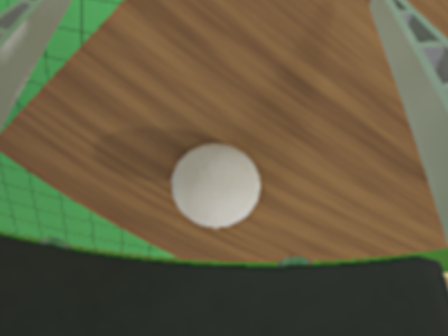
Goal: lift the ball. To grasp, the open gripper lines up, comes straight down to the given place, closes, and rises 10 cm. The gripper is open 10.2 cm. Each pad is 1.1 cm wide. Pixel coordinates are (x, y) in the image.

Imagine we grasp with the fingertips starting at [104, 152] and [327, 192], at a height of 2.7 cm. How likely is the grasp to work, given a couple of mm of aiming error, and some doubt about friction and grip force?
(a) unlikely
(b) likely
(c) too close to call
c
